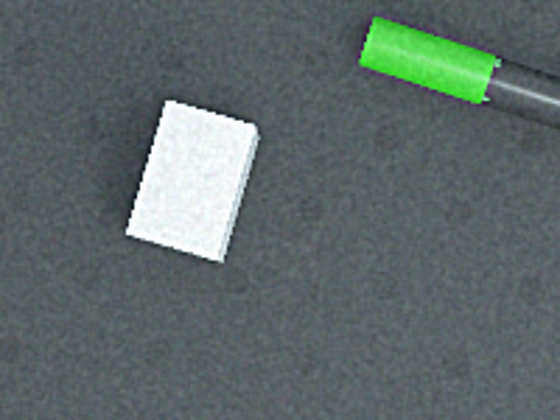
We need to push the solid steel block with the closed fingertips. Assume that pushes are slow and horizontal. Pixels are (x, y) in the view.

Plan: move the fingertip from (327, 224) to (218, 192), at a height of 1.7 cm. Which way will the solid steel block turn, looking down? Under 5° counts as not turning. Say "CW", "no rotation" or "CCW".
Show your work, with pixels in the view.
In the view, it goes mostly left.
The center of mass is at (195, 183).
The push's line passes through the center of mass.
Pushing left, through the center of mass, slides it with almost no turn.
Answer: no rotation
